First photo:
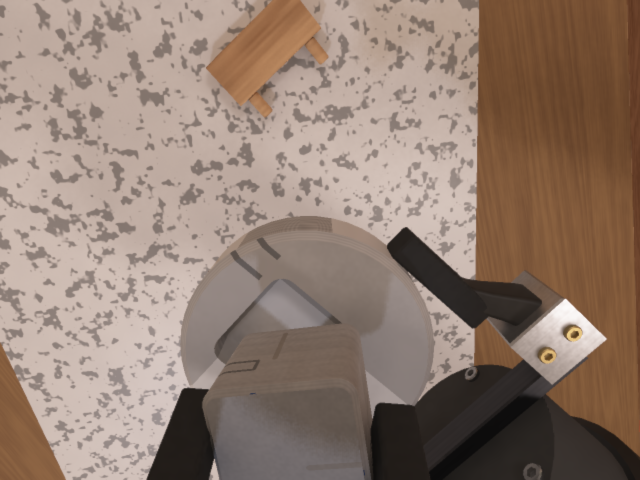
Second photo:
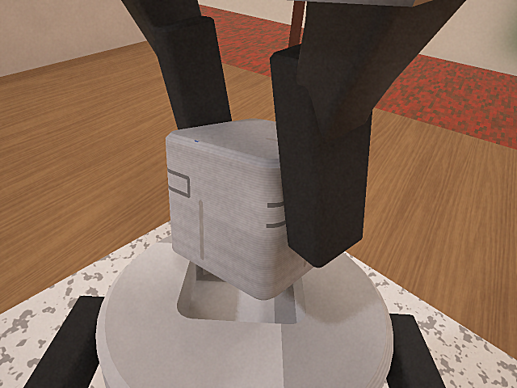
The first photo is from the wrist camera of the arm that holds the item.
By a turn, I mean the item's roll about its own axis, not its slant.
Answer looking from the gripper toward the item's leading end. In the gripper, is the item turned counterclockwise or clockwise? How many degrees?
counterclockwise, 14°
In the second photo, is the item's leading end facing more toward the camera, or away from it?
away
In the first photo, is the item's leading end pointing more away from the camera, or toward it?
away
